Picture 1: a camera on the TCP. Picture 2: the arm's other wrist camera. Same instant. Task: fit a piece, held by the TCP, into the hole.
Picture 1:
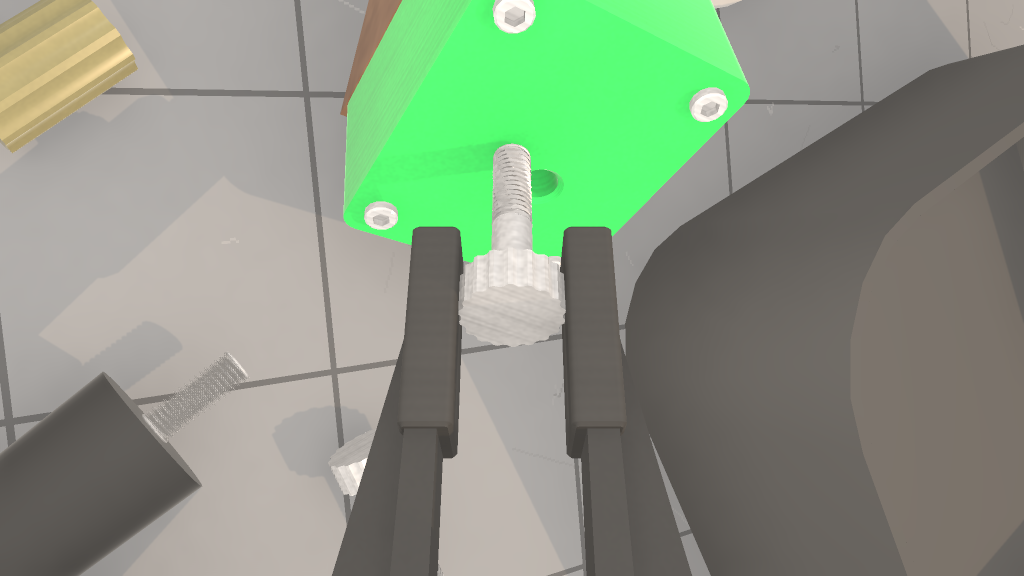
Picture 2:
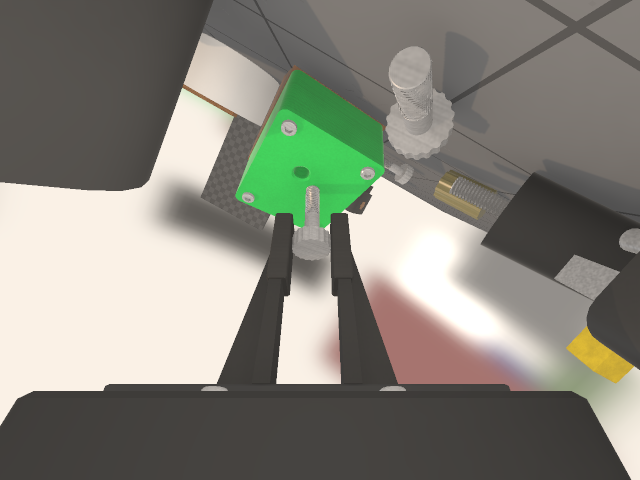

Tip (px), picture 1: (512, 156)
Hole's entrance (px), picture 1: (539, 187)
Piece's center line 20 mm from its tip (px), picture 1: (512, 255)
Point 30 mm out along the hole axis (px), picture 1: (565, 338)
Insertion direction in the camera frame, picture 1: [-0.10, -0.79, 0.60]
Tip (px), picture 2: (312, 190)
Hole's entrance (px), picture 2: (301, 173)
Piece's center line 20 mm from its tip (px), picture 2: (312, 227)
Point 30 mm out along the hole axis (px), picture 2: (289, 232)
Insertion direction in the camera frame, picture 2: [0.10, -0.81, 0.58]
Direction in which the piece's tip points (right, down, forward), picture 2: [0.00, -0.82, 0.57]
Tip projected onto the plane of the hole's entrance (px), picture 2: (312, 188)
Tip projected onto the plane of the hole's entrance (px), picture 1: (511, 153)
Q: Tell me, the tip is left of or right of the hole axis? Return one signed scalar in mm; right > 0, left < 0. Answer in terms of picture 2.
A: 5.9
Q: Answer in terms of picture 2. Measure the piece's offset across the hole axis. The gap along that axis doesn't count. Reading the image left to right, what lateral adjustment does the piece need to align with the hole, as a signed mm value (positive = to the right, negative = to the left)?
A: -5.9 mm
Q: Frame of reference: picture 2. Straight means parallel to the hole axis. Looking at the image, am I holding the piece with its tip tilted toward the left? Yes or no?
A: Yes
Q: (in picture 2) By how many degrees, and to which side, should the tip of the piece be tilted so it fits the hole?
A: 6° to the right
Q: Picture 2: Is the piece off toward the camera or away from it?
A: away
